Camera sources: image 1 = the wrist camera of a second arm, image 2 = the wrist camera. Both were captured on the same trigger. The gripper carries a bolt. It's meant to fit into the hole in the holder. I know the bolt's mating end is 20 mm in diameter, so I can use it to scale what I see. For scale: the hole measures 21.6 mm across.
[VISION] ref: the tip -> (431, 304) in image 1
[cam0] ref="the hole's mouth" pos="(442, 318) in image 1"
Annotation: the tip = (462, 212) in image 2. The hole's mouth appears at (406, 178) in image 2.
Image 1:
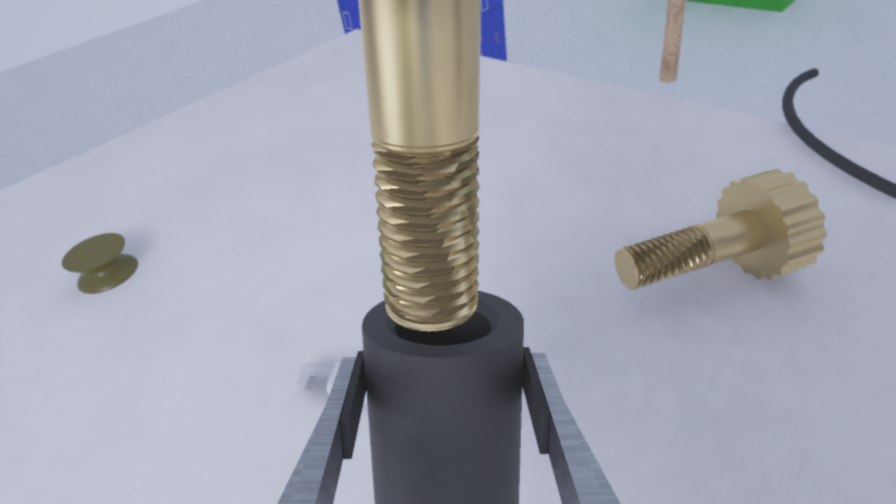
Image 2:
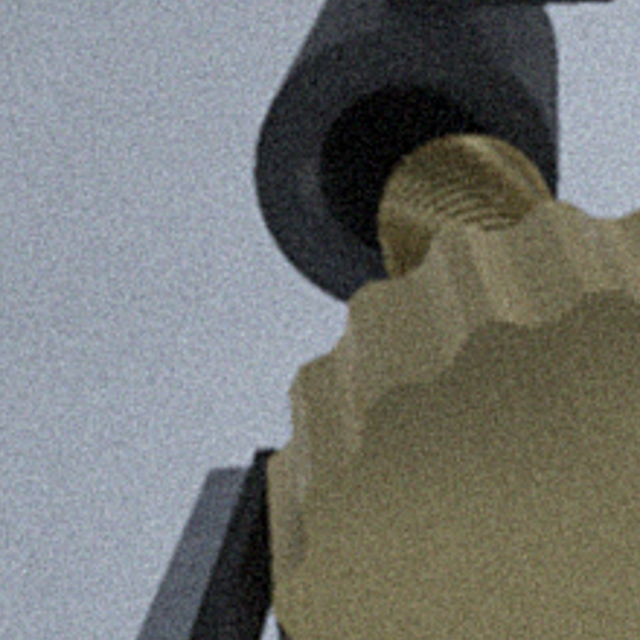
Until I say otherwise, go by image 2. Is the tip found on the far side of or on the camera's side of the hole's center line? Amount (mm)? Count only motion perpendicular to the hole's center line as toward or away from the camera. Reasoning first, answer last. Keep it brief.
Image 2: tip at (462, 212), hole at (406, 178)
Image 1: tip at (431, 304), hole at (442, 318)
Let g be the gap along the axis, d the offset away from image 2's camera, and s the offset to the right in image 2
s ≈ 7.1 mm
In image 2 it looks 2.3 mm out along the axis: 0.34 g + 0.94 d - 0.05 s = 2.3
In image 1 it looks 2.8 mm out along the axis: 0.9 g + 0.11 d - 0.42 s = 2.8
Solving: g = 6.4 mm, d = 0.5 mm
Answer: Far side, 0.5 mm

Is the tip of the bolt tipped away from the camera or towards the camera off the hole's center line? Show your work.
Tip at (462, 212)
50 mm back along its center line: (537, 404)
If it were straight, that would be at (434, 412)
The difference has a component of 21.6 px towards the camera
At about 10.3 px/mm, that's 21.6 / 10.3 = 2.1 mm
Its tail end leans asin(2.1 / 50) = 2° that way, so its tip points away from the camera
Answer: Away

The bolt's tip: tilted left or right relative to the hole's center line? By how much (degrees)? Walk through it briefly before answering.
Tip at (462, 212)
50 mm back along its center line: (537, 404)
If it were straight, that would be at (434, 412)
The difference has a component of 100.2 px right
At about 11.34 px/mm, that's 100.2 / 11.34 = 8.8 mm
Its tail end leans asin(8.8 / 50) = 10° that way, so its tip points left
Answer: Left, 10°

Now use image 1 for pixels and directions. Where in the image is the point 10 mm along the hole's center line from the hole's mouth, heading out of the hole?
(441, 276)

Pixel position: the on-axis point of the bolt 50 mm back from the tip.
(422, 59)

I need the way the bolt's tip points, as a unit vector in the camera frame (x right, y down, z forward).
[0.02, 0.87, 0.50]

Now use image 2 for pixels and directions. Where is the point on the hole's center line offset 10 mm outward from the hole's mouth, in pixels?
(399, 207)

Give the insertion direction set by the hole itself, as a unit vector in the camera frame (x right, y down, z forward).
[-0.03, -0.32, 0.95]

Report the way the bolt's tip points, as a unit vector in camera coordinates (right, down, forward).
[-0.21, -0.31, 0.93]

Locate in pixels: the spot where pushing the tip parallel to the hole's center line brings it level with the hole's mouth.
(465, 193)

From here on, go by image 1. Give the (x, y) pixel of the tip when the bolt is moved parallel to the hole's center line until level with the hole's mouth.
(432, 332)
